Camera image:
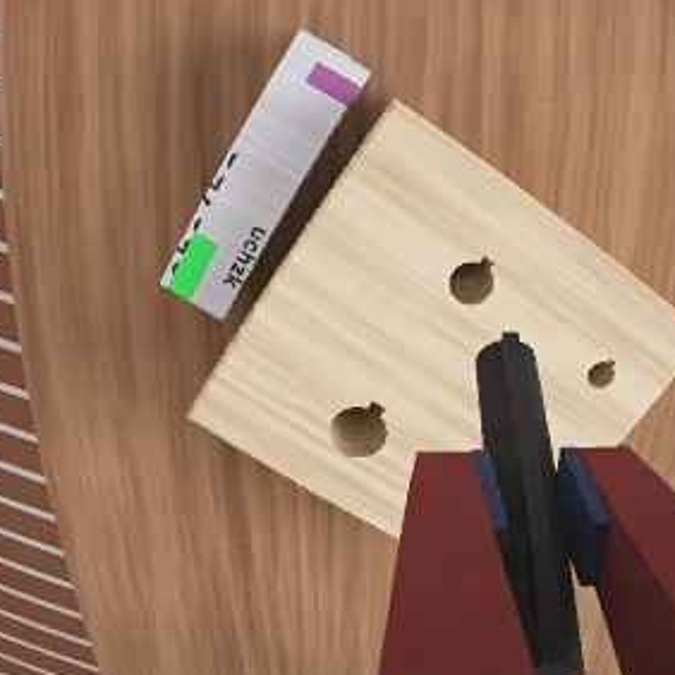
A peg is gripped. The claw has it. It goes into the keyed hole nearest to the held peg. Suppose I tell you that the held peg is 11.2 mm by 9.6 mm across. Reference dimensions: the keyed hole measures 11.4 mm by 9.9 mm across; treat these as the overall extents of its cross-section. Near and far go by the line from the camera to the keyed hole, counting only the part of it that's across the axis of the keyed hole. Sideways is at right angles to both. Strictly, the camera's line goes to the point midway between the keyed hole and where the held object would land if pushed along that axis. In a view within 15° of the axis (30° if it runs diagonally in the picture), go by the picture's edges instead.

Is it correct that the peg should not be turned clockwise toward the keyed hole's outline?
No
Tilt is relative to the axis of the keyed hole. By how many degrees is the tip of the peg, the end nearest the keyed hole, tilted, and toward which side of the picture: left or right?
11° to the right
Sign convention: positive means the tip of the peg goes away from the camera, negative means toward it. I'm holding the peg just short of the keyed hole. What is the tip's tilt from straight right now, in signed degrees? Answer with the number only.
-21
